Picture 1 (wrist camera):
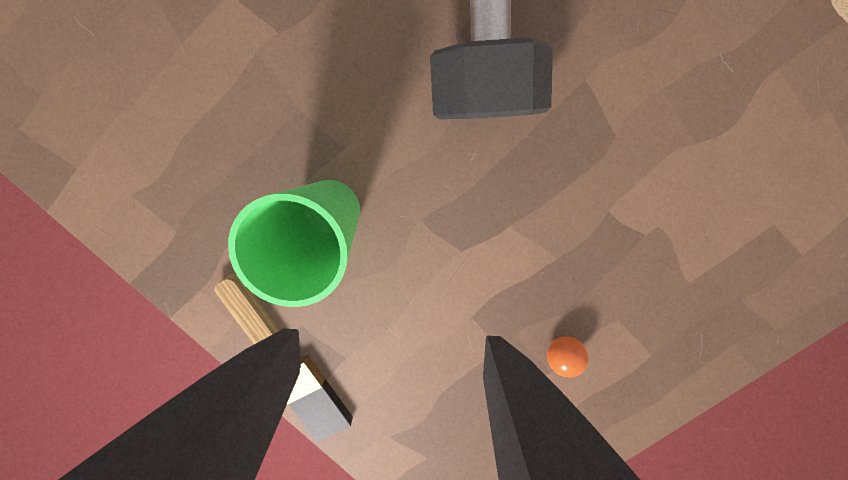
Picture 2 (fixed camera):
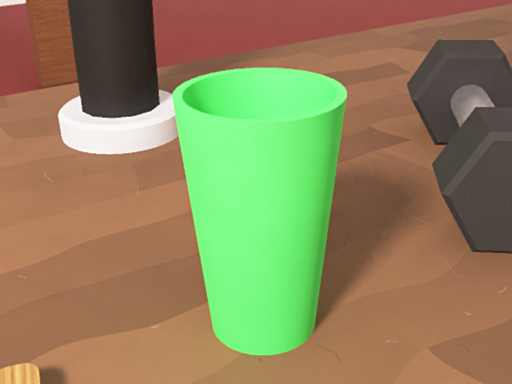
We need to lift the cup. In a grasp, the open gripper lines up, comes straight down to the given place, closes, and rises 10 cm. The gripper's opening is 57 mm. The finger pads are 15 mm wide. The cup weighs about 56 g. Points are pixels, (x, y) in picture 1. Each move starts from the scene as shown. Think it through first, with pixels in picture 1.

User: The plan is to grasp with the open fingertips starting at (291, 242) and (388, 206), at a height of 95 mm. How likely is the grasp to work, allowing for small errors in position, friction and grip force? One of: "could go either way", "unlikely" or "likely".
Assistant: Way in: clear.
The fingers overlap it by 8 mm from their tips.
Width at the pads: 5 mm
Once gripped, the pads press on it about 5° from head-on.
Weight: about 56 g
Center of mass: (313, 226), 29 mm horizontally from the middle of where it's gripped
The pads can hold that.
Answer: likely

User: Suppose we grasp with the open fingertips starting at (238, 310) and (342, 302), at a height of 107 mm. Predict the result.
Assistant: Way in: clear.
Between the pads: nothing. They close 4 mm short of it.
Answer: The fingers miss it, and close on air.

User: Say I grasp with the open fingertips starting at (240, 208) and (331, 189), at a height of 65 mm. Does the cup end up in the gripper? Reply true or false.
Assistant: Way in: a finger hits the cup at (322, 213).
Answer: false

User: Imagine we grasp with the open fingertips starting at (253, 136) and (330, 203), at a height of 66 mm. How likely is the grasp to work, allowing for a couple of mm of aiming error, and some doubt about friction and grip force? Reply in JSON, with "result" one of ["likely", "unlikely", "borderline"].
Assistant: Way in: a finger hits the cup at (325, 212).
Answer: {"result": "unlikely"}
